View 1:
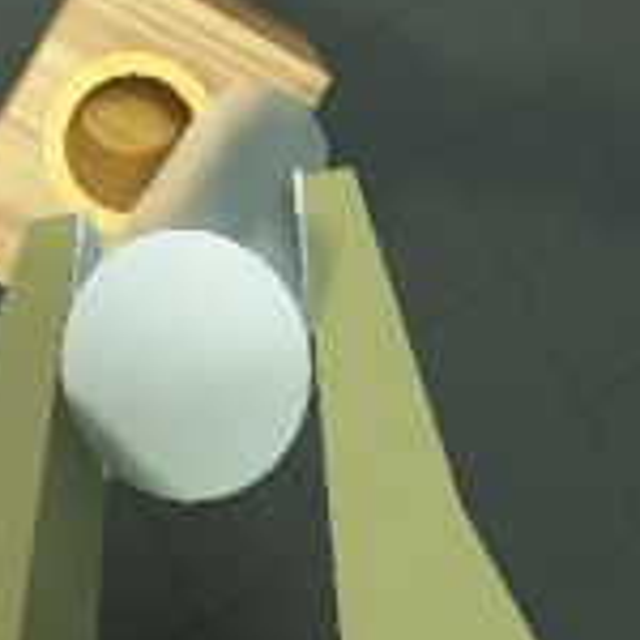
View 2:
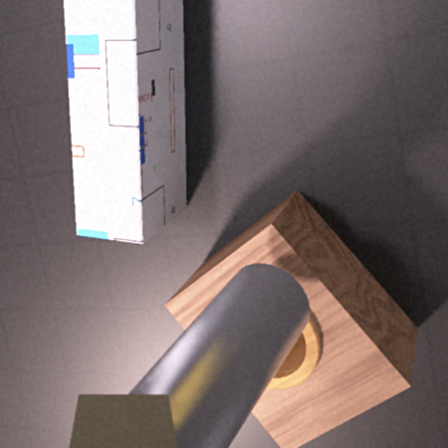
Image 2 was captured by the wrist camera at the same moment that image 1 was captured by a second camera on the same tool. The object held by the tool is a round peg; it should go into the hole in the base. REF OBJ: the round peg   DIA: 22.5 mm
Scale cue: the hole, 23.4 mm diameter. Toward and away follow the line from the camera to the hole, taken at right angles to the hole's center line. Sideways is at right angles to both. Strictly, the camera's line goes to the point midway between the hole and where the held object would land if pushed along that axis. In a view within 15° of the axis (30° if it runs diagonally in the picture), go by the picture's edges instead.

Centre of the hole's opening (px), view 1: [132, 143]
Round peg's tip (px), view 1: [256, 154]
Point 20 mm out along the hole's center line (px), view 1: [130, 182]
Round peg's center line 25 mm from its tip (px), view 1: [243, 192]
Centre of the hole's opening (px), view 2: [266, 341]
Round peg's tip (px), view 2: [268, 301]
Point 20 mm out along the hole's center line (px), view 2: [247, 376]
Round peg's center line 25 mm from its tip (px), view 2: [229, 353]
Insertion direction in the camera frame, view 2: [0.44, -0.21, 0.87]
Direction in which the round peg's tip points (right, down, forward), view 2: [0.54, -0.32, 0.77]
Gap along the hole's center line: 13.7 mm
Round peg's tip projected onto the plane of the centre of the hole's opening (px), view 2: [280, 281]
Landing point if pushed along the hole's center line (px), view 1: [249, 130]
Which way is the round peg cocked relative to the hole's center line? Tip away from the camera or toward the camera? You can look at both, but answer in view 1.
Away
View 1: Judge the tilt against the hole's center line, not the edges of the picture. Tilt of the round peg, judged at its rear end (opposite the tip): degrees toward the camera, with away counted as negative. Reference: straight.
6°
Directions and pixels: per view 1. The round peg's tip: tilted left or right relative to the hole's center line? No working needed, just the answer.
Right
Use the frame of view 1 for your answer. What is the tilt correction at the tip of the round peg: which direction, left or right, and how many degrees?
Left, 8°
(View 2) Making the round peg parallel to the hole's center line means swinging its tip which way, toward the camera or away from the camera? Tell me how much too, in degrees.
Away, 10°
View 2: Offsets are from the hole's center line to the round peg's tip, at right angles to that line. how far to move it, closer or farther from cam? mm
farther, 19.6 mm
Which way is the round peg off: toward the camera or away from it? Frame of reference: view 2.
Toward the camera, 19.6 mm.
